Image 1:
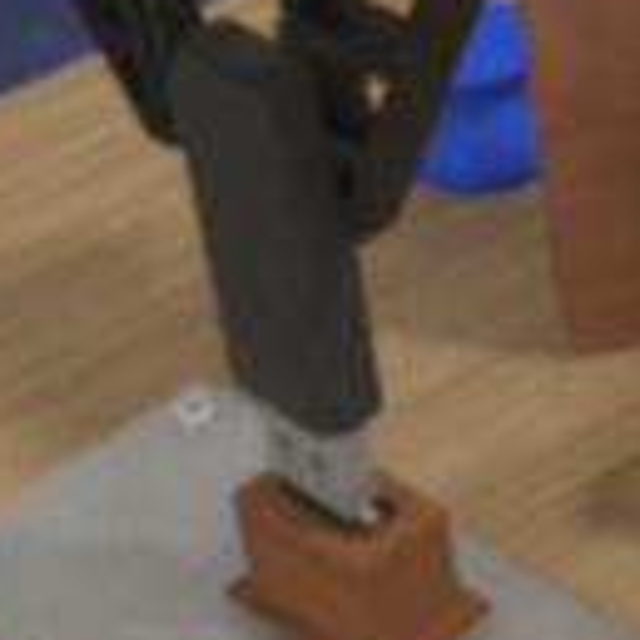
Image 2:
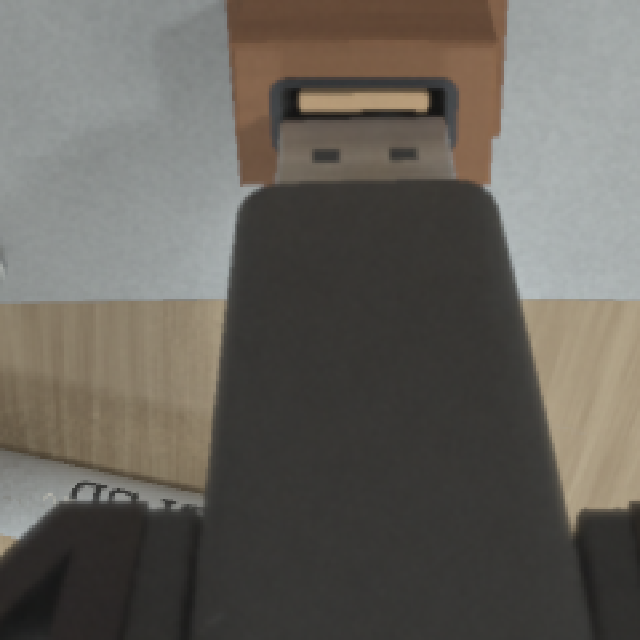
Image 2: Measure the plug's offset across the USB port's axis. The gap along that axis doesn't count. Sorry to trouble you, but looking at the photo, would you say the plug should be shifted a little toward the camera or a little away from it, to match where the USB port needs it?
toward

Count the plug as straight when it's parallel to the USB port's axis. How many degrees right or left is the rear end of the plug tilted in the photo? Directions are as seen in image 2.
3° right.

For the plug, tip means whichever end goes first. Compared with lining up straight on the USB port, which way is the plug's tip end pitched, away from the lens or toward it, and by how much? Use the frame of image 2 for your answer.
Toward the lens, 2°
